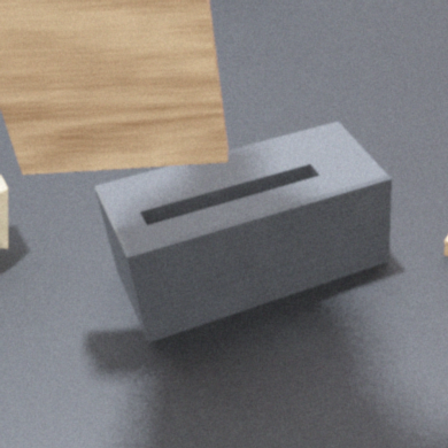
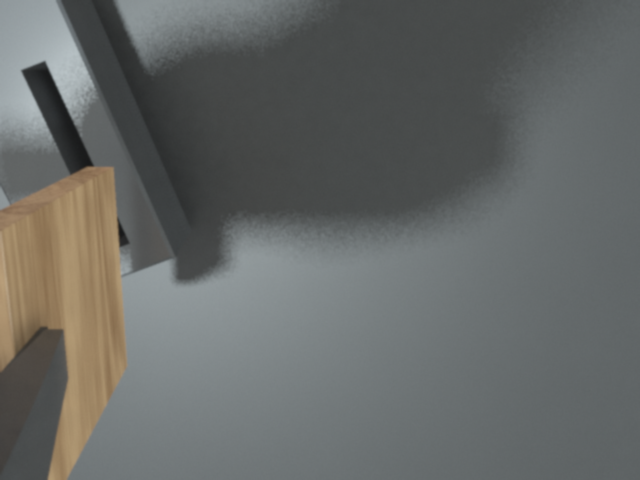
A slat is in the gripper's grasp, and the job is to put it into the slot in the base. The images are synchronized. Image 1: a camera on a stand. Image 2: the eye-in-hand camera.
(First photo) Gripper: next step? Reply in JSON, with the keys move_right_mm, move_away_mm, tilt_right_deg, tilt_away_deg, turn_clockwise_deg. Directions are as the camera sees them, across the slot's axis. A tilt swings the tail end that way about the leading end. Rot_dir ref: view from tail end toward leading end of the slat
{"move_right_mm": 25.6, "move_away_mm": 7.7, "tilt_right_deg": 0, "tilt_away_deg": 0, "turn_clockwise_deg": -21}
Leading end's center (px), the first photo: (127, 162)
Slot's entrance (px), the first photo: (232, 193)
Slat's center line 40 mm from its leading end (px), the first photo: (93, 10)
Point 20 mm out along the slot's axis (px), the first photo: (224, 132)
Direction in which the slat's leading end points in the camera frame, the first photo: [0.00, 0.74, 0.67]
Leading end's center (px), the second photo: (108, 270)
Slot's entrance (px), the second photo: (77, 160)
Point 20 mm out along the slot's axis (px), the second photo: (51, 171)
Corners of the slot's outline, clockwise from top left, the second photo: (20, 70), (45, 60), (130, 243), (107, 252)
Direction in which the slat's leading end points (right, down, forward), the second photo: [-0.05, -0.25, 0.97]
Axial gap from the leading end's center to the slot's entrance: 19.9 mm
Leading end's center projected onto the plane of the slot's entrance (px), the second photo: (127, 248)
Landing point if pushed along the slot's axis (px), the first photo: (141, 224)

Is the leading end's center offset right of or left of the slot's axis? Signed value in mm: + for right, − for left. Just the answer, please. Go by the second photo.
11.2
